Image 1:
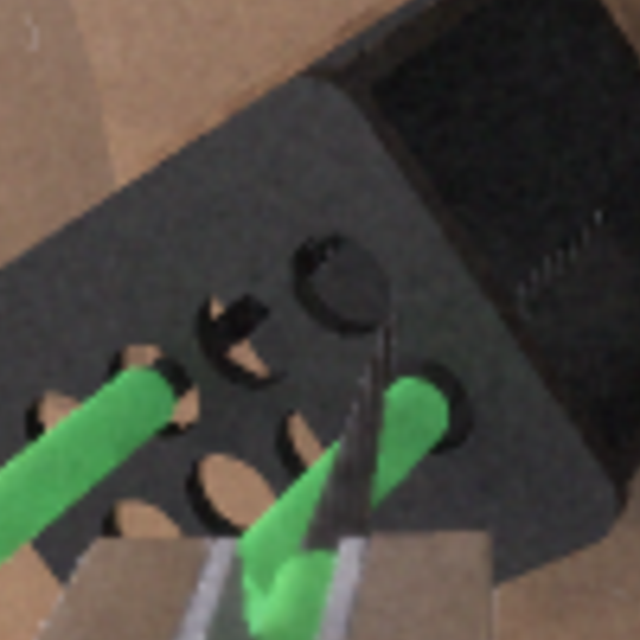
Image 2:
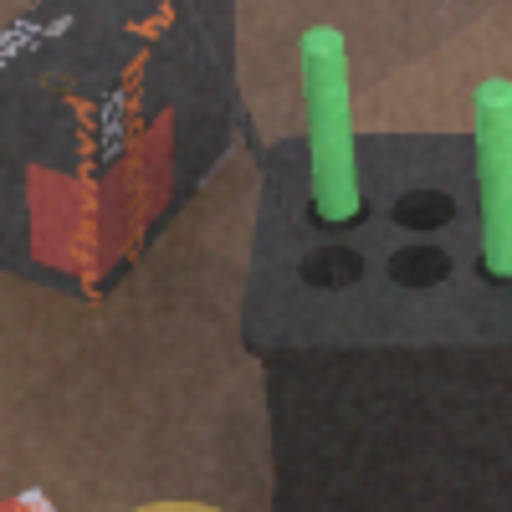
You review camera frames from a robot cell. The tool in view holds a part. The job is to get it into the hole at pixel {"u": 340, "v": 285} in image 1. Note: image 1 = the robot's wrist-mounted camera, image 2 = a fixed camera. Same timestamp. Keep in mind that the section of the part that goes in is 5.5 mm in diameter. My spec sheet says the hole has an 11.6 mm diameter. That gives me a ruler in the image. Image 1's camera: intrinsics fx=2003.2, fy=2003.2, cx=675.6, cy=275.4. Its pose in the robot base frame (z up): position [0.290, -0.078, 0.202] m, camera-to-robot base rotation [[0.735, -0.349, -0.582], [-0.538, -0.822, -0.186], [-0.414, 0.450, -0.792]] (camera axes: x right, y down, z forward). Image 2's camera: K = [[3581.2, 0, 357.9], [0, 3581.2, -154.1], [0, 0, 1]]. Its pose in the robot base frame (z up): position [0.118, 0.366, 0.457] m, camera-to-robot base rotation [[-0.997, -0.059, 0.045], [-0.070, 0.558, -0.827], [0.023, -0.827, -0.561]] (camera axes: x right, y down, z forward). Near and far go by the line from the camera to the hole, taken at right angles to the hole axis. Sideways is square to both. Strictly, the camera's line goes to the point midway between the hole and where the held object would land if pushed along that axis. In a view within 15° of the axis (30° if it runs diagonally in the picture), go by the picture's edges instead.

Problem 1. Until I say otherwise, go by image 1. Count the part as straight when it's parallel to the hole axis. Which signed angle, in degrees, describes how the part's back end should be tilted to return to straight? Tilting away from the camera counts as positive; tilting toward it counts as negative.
+18°
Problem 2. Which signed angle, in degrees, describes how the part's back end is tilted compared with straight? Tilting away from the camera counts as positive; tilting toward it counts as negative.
-18°
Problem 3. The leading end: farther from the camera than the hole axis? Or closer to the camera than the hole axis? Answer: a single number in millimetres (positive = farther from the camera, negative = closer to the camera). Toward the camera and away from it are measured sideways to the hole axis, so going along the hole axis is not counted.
-5
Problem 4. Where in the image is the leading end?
(393, 318)
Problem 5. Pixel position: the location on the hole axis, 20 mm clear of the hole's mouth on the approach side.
(236, 375)
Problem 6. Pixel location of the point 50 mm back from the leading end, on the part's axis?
(324, 580)
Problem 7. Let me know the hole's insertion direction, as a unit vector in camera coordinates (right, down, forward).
[0.34, -0.41, 0.84]
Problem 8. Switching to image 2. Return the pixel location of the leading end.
(297, 232)
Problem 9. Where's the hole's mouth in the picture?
(331, 267)
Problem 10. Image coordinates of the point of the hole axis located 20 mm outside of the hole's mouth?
(322, 175)
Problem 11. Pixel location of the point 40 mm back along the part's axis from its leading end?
(202, 38)
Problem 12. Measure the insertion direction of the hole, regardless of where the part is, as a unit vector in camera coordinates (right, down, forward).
[0.07, 0.83, 0.55]
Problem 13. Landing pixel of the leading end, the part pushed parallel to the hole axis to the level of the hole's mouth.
(299, 248)
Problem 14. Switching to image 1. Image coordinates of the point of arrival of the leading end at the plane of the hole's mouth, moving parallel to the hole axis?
(409, 303)
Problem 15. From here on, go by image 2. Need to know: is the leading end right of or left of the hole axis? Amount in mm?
left, 5 mm
